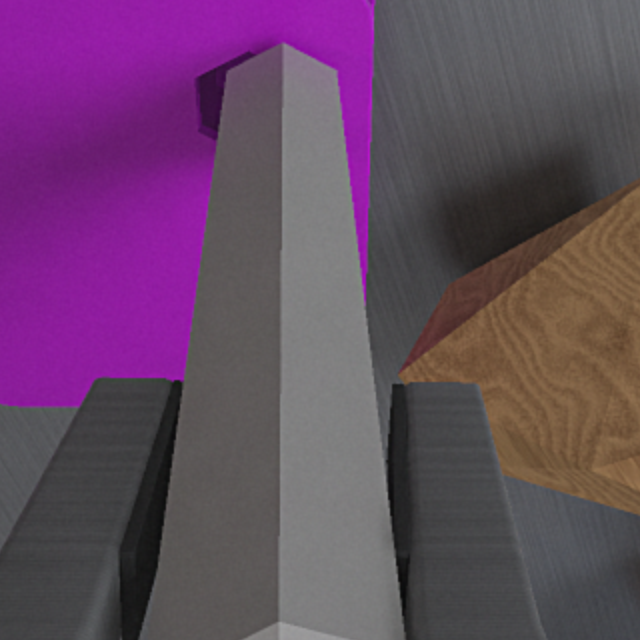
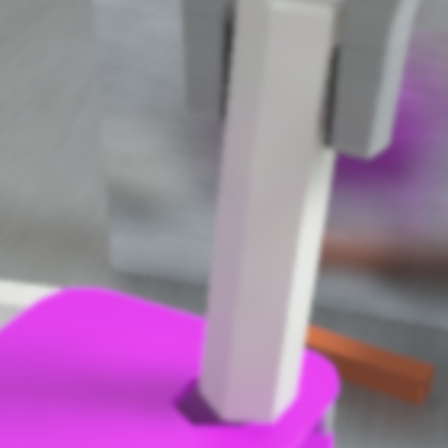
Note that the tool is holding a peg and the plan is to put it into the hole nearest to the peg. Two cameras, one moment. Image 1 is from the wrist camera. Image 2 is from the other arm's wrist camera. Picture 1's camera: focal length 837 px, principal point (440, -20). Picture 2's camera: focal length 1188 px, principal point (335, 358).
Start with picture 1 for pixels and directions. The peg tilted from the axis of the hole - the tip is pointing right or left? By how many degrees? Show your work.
Tip at (281, 94)
50 mm back along its center line: (280, 292)
If it were straight, that would be at (235, 293)
The difference has a component of 42.6 px right
At about 8.2 px/mm, that's 42.6 / 8.2 = 5.2 mm
Its tail end leans asin(5.2 / 50) = 6° that way, so its tip points left
Answer: Left, 6°

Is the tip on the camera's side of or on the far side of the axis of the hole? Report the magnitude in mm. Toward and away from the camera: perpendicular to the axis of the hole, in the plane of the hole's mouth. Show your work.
Picture 1: tip at (281, 94), hole at (250, 106)
Picture 2: tip at (246, 397), hole at (218, 401)
Let g be the gap along the axis, d the offset away from picture 1's camera, and s the offset to the right in picture 1
s ≈ 4.9 mm
In picture 1 it looks -3.3 mm out along the axis: 0.51 g + 0.86 d - 0.03 s = -3.3
In picture 2 it looks 0.7 mm out along the axis: 0.8 g - 0.44 d - 0.41 s = 0.7
Solving: g = 1.0 mm, d = -4.3 mm
Answer: Camera's side, 4.3 mm
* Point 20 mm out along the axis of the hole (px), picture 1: (231, 169)
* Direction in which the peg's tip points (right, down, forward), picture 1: [-0.17, -0.36, 0.92]
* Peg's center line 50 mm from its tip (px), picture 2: (271, 208)
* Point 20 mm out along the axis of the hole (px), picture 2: (217, 327)
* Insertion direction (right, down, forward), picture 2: [-0.05, 0.82, 0.57]
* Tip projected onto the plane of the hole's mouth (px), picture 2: (246, 401)
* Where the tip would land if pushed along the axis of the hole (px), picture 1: (282, 91)

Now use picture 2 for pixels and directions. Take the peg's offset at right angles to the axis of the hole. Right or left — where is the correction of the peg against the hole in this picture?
Left

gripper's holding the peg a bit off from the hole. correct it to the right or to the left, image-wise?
to the left

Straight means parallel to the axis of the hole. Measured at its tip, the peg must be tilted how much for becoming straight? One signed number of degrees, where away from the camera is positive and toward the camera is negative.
-3°
